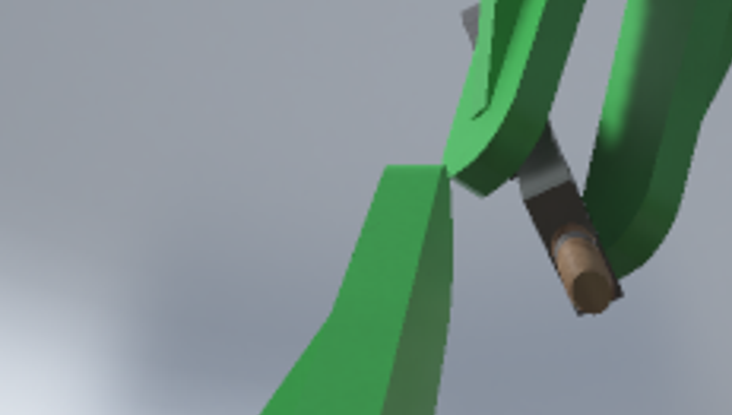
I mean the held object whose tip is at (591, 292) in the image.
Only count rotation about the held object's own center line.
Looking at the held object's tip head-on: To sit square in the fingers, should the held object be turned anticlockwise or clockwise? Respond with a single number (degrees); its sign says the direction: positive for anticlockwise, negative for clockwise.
30.0
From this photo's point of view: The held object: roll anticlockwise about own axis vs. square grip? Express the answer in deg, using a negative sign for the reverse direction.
-30.0
